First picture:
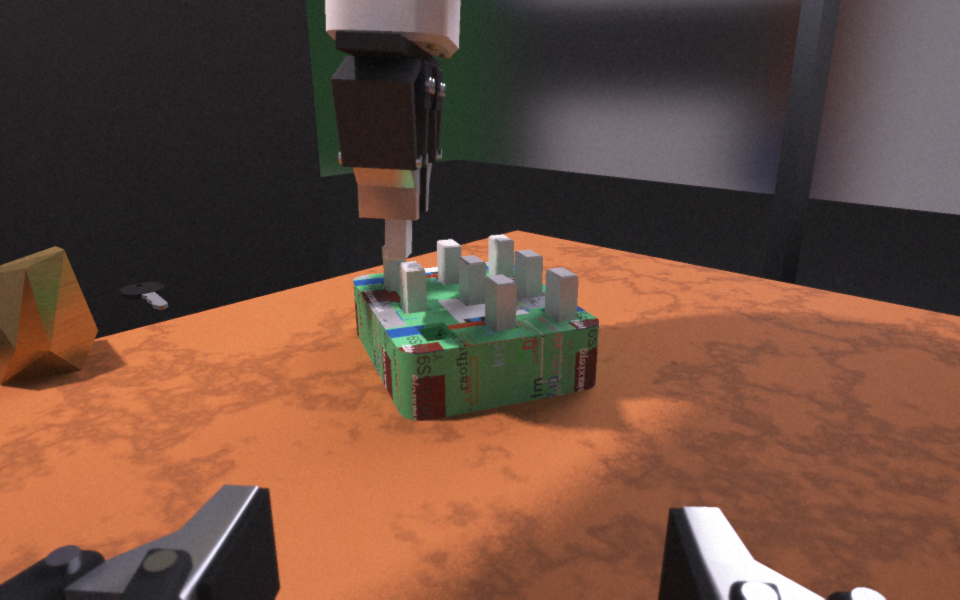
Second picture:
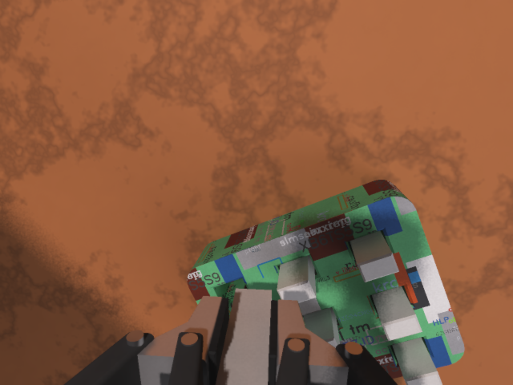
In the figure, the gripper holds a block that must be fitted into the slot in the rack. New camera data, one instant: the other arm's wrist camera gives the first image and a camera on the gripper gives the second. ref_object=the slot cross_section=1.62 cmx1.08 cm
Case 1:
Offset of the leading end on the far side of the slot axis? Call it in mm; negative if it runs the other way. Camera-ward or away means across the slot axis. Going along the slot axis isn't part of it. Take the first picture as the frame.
18
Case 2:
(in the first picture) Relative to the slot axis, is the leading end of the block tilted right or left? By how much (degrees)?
3.3° left
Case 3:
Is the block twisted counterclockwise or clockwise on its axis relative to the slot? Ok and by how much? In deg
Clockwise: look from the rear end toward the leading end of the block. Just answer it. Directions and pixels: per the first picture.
25.0° clockwise
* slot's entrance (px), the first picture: [435, 331]
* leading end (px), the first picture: [398, 256]
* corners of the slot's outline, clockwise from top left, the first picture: [417, 326], [441, 323], [453, 336], [428, 340]
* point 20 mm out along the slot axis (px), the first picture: [434, 286]
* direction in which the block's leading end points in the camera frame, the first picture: [-0.05, 0.96, 0.27]
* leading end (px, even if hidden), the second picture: [253, 297]
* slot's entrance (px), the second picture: [231, 293]
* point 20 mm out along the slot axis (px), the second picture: [222, 318]
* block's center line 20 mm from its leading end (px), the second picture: [249, 333]
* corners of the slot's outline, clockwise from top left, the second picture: [212, 289], [241, 279], [250, 297], [221, 307]
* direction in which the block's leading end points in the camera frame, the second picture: [0.06, -0.32, 0.94]
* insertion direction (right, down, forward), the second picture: [0.12, -0.28, 0.95]
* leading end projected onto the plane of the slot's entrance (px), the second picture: [261, 263]
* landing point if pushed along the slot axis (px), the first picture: [401, 318]
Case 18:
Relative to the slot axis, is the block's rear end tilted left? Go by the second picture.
no
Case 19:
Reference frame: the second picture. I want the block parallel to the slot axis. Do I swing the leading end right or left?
right
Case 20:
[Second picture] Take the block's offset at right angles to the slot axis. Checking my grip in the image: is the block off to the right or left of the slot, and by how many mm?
Right, 10 mm
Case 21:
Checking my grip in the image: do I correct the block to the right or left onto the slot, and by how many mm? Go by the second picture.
Left, 10 mm
